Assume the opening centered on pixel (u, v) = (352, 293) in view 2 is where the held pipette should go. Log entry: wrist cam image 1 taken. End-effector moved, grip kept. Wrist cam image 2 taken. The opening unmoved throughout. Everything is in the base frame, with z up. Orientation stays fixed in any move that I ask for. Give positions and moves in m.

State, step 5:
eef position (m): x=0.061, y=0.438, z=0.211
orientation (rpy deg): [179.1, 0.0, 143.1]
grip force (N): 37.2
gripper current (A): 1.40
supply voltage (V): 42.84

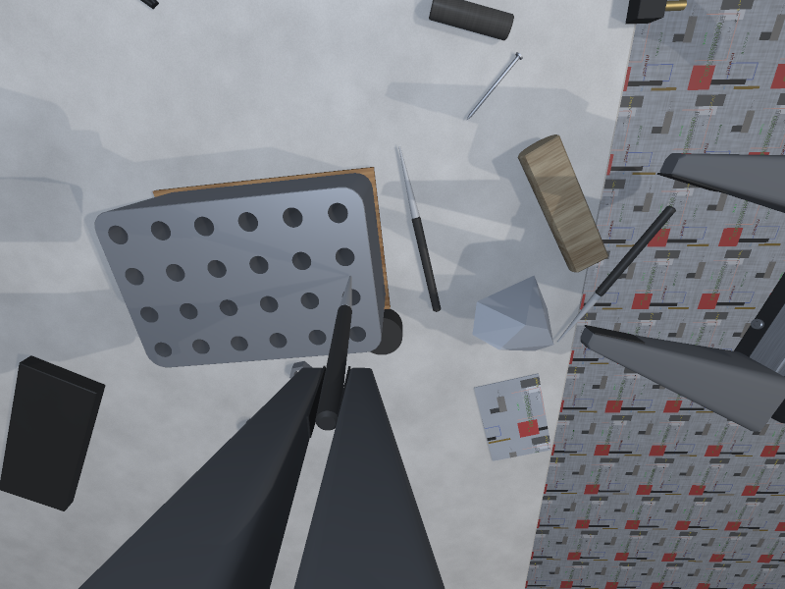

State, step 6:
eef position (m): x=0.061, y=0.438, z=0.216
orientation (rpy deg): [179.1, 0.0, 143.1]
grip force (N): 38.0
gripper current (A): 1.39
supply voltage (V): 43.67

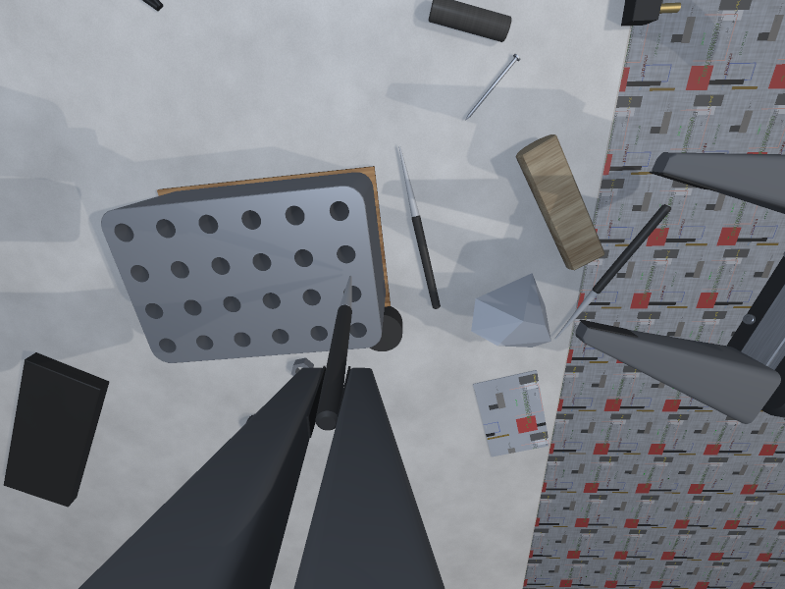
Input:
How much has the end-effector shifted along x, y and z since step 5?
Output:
x=0.000, y=0.000, z=0.005
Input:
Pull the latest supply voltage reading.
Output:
43.67 V
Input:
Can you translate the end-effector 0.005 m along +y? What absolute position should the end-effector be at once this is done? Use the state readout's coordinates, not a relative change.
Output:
x=0.061, y=0.443, z=0.216
